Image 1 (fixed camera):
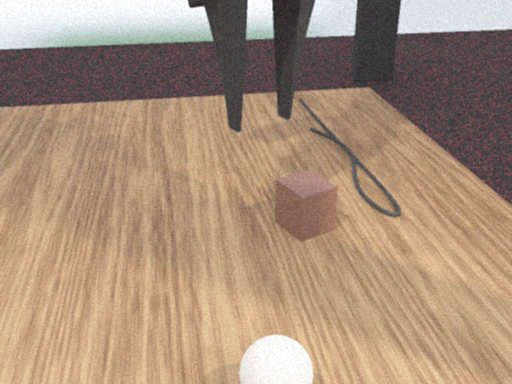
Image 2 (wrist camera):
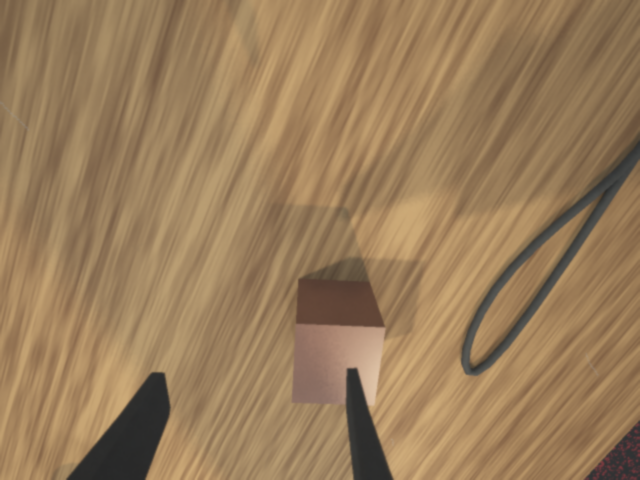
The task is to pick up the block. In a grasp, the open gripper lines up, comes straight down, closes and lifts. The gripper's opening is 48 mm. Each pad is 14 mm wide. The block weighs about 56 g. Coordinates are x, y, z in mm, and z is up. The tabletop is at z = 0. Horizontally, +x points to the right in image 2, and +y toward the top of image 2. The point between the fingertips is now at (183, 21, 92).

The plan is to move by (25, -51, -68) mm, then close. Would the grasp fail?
No

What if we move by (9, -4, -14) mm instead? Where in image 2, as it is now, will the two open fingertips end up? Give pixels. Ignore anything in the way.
(213, 367) and (369, 364)

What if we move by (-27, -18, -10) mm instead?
(97, 417) and (253, 413)
